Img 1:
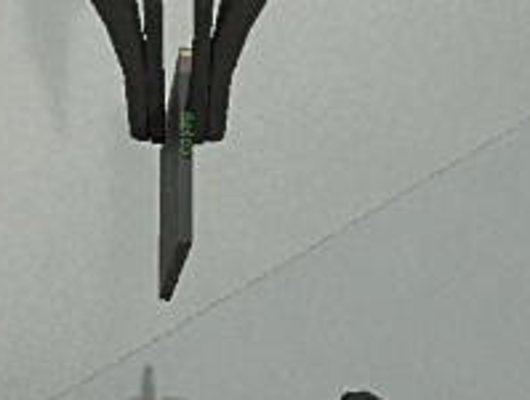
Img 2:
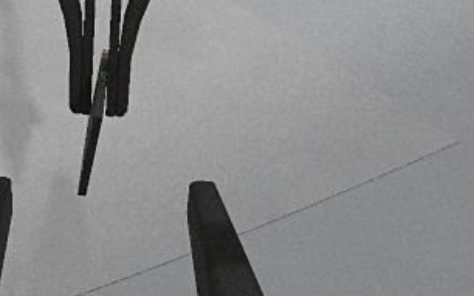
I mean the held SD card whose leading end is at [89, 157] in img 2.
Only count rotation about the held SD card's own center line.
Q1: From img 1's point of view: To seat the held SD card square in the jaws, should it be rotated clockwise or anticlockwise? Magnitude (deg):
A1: 8° anticlockwise

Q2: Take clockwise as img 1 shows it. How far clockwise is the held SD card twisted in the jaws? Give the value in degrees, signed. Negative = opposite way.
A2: 8

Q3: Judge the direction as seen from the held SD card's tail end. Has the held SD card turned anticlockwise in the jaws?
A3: yes

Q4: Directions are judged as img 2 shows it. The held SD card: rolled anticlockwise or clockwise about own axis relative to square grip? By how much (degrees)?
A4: 8° clockwise
